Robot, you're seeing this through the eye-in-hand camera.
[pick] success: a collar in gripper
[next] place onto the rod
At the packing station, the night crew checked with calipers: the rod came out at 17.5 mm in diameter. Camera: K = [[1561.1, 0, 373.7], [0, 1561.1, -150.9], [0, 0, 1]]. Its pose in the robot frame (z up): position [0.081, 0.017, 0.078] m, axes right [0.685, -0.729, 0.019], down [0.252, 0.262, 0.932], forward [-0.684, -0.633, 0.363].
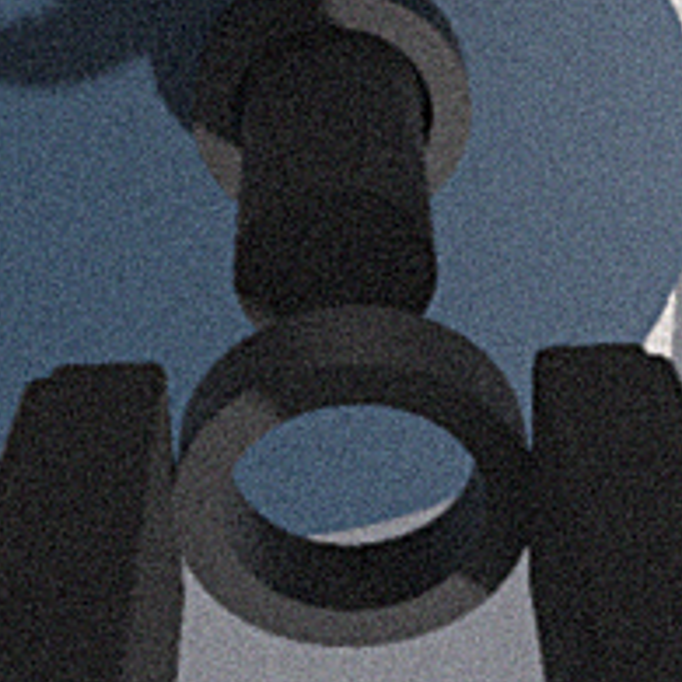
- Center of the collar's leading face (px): [352, 446]
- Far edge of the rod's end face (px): [337, 358]
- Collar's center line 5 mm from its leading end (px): [354, 492]
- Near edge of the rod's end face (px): [333, 186]
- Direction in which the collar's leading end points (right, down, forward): [-0.03, -0.36, 0.93]
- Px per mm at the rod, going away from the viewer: 9.8
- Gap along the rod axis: 10.3 mm
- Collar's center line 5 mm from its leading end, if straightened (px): [354, 492]
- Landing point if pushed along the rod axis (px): [350, 361]
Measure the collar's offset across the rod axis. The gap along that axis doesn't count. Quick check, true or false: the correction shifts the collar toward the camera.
True
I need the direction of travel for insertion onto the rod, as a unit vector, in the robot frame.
[-0.75, -0.66, 0.00]
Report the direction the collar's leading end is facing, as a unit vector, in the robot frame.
[-0.75, -0.66, 0.00]
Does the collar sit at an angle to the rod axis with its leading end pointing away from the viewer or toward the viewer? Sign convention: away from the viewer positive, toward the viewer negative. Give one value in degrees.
0
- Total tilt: 0°
